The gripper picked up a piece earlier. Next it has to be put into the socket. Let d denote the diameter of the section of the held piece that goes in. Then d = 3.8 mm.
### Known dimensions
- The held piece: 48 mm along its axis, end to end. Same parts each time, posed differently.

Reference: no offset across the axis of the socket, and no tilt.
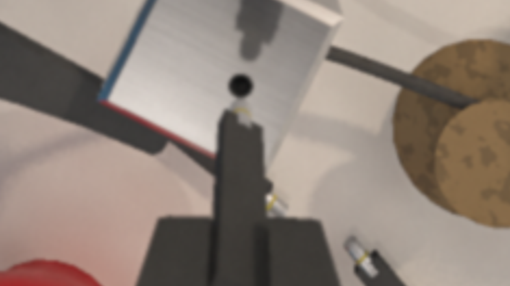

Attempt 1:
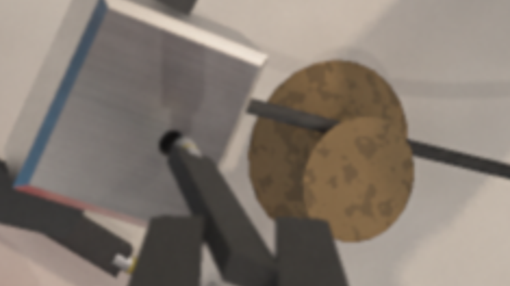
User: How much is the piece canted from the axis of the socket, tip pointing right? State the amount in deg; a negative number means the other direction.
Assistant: 7.6

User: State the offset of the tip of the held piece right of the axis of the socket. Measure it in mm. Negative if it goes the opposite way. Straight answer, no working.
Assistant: 1.3

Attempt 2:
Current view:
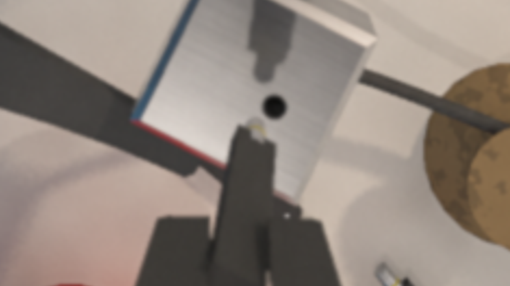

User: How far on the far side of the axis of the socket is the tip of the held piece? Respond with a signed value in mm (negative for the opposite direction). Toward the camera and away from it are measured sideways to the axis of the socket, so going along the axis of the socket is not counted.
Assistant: -0.1

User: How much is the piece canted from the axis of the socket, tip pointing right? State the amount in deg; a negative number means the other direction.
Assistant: 2.6

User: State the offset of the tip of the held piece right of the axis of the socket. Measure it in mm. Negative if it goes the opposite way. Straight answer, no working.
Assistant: -3.3
